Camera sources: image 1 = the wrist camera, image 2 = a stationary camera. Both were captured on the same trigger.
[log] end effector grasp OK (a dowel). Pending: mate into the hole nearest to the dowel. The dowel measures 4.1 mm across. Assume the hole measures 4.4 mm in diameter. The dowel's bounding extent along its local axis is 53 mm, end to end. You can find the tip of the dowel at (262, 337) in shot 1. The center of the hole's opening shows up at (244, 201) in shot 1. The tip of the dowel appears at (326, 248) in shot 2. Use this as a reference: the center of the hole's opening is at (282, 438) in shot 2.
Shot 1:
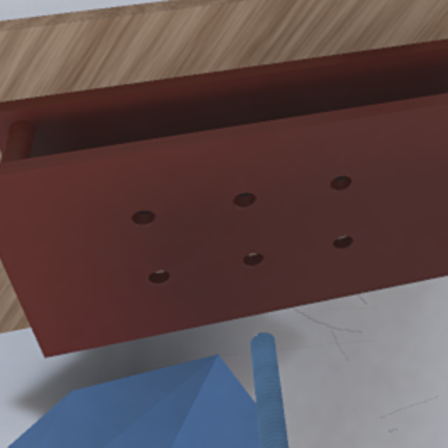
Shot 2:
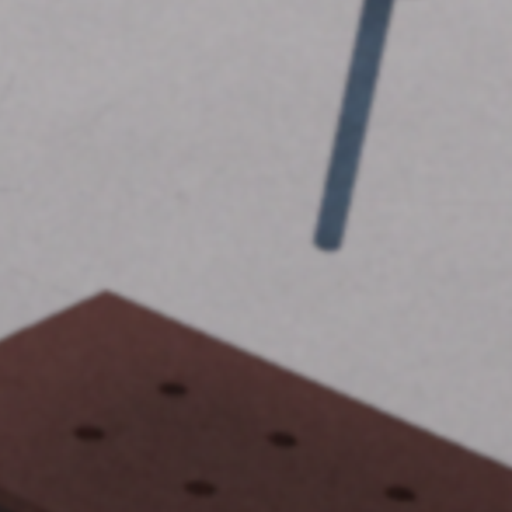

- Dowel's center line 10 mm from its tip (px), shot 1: (268, 396)
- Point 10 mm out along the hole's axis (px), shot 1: (248, 243)
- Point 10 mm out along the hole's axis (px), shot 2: (291, 378)
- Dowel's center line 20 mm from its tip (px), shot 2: (354, 114)
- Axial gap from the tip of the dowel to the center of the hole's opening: 30.3 mm
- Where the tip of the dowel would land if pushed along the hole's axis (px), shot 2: (297, 436)
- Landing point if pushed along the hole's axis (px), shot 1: (249, 193)
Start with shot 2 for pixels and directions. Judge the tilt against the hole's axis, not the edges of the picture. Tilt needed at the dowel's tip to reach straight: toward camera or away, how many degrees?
Away, 2.2°
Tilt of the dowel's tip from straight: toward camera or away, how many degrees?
Toward, 2.2°
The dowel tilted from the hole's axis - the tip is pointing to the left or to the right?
Left
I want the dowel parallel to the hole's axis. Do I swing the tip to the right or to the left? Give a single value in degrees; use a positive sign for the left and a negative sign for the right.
-3.0
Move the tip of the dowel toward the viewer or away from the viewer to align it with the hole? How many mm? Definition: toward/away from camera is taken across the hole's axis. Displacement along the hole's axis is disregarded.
Toward, 1.3 mm
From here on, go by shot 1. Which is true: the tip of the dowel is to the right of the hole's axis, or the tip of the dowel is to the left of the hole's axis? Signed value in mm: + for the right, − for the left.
1.0
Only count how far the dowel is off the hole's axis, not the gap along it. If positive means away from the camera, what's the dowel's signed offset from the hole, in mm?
-2.2 mm
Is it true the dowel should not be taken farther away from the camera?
No
